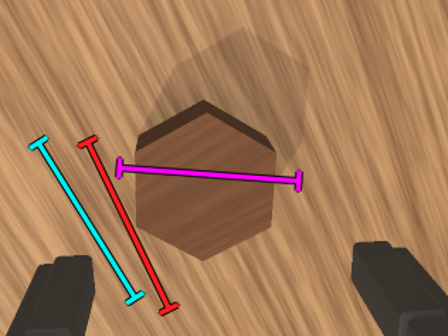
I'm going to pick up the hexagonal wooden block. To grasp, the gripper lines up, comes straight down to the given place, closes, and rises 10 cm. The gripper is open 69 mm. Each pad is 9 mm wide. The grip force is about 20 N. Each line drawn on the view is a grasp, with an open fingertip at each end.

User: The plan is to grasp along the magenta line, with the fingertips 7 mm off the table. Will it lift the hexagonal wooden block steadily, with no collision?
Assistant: Yes
